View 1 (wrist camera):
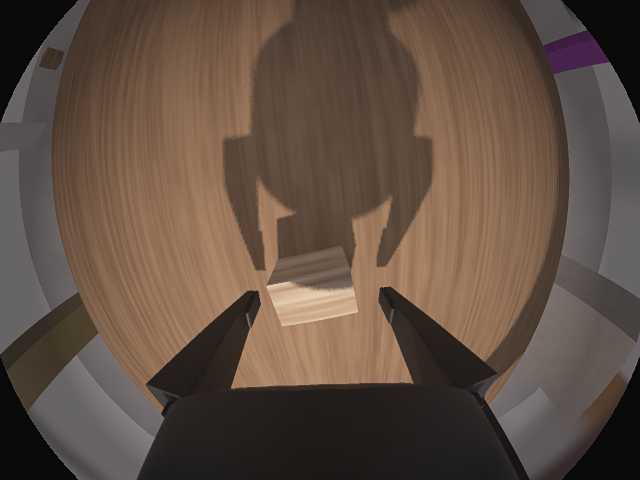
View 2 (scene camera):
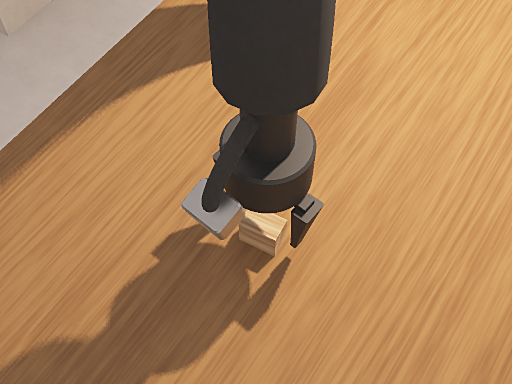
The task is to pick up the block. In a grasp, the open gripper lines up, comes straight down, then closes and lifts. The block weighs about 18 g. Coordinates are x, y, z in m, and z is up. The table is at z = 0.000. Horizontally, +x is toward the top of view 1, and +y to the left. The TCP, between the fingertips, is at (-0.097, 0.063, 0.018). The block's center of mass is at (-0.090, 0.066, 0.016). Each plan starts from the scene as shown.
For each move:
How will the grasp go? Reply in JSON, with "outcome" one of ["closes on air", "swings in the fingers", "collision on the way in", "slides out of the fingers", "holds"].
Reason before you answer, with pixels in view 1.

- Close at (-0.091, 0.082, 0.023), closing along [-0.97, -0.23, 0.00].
Open fingertips: (263, 230) and (301, 337)
Their height above the table: 0.023 m
Way in: clear.
The fingers overlap it by 0.010 m from their tips.
Width at the pads: 0.024 m
Once gripped, the pads press on it head-on.
Weight: about 18 g
Center of mass: (313, 283), 0.017 m horizontally from the middle of where it's gripped
The pads can hold that.
Answer: {"outcome": "holds"}

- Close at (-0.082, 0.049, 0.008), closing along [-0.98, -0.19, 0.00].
Open fingertips: (334, 205) and (352, 311)
Their height above the table: 0.008 m
Way in: clear.
The fingers overlap it by 0.025 m from their tips.
Width at the pads: 0.024 m
Once gripped, the pads press on it head-on.
Weight: about 18 g
Center of mass: (313, 283), 0.018 m horizontally from the middle of where it's gripped
The pads can hold that.
Answer: {"outcome": "holds"}

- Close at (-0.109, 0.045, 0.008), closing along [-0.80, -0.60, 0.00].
Open fingertips: (316, 264) and (374, 332)
Their height above the table: 0.008 m
Way in: a finger hits the block at (306, 289).
Answer: {"outcome": "collision on the way in"}

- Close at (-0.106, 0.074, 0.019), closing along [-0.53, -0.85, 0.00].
Open fingertips: (246, 282) and (347, 333)
Their height above the table: 0.019 m
Way in: clear.
The fingers overlap it by 0.014 m from their tips.
They meet a corner or a slope.
That's too steep for friction to hold.
Answer: {"outcome": "slides out of the fingers"}

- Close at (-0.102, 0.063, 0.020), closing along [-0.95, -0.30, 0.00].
Open fingertips: (299, 251) and (336, 346)
Their height above the table: 0.020 m
Way in: clear.
The fingers overlap it by 0.013 m from their tips.
Width at the pads: 0.024 m
Once gripped, the pads press on it head-on.
Weight: about 18 g
Center of mass: (313, 283), 0.001 m horizontally from the middle of where it's gripped
The pads can hold that.
Answer: {"outcome": "holds"}

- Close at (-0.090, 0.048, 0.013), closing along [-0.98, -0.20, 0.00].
Open fingertips: (337, 223) and (355, 325)
Their height above the table: 0.013 m
Way in: clear.
The fingers overlap it by 0.020 m from their tips.
Width at the pads: 0.024 m
Once gripped, the pads press on it head-on.
Weight: about 18 g
Center of mass: (313, 283), 0.018 m horizontally from the middle of where it's gripped
The pads can hold that.
Answer: {"outcome": "holds"}
